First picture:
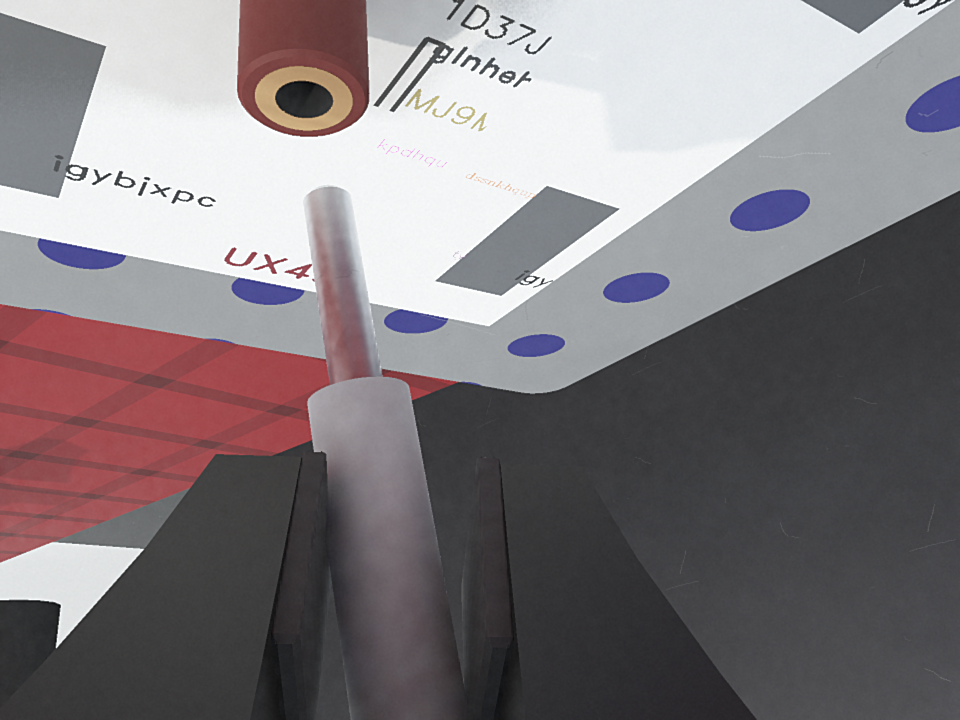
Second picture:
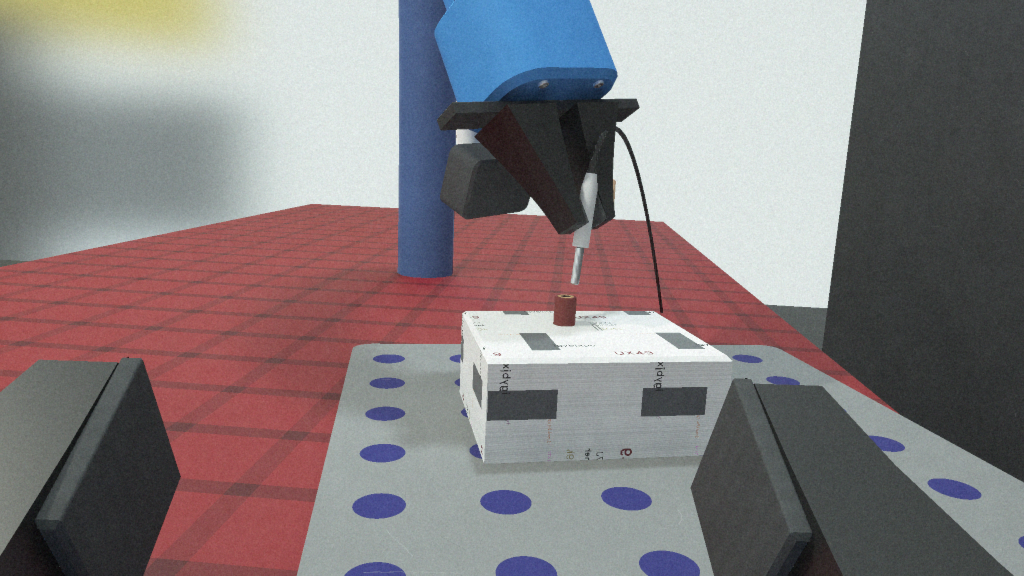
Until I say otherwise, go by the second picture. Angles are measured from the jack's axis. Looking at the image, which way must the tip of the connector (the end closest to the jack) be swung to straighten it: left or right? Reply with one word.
right
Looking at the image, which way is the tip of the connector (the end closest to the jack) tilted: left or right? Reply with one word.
left
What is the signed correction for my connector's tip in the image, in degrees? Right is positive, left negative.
5°
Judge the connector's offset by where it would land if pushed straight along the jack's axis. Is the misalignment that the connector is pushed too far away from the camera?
No
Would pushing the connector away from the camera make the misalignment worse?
No
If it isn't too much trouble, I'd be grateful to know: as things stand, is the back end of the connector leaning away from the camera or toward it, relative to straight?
Away
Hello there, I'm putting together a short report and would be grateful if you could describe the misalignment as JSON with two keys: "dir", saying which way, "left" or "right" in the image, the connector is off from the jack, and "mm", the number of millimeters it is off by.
{"dir": "right", "mm": 3.8}
